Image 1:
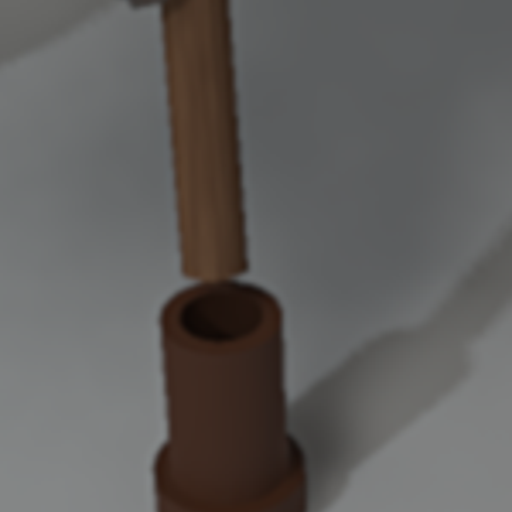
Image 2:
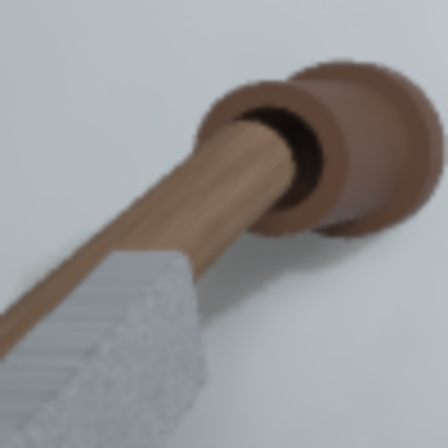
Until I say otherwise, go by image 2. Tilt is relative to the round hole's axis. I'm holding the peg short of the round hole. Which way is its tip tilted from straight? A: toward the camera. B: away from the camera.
A
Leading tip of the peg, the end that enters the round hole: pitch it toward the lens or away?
Away
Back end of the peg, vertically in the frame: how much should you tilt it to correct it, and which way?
17.2°, up
